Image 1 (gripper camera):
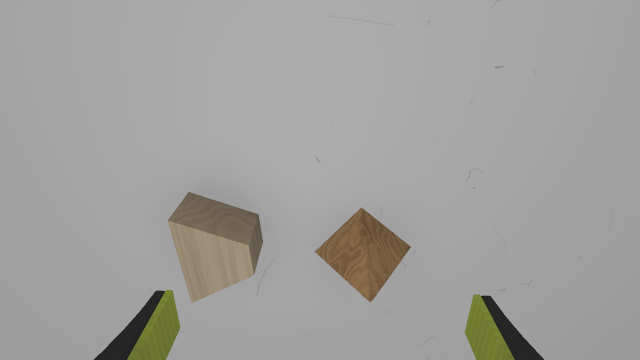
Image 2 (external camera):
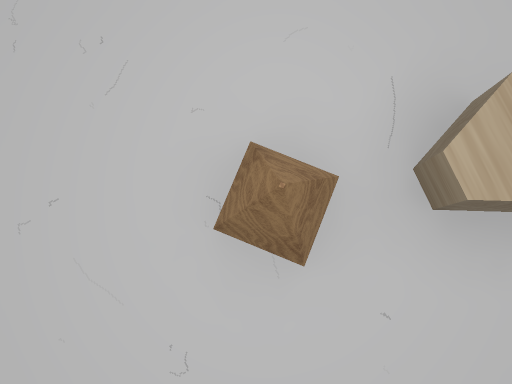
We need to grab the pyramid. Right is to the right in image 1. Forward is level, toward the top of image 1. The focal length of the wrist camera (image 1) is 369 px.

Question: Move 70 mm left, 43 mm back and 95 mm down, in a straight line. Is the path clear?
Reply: Yes.

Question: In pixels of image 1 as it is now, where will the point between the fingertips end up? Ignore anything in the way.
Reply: [205, 243]

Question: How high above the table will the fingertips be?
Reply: 16 mm

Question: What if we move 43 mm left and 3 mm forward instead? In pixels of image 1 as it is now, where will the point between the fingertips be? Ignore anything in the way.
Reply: [179, 302]

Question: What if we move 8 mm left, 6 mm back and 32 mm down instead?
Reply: [301, 262]
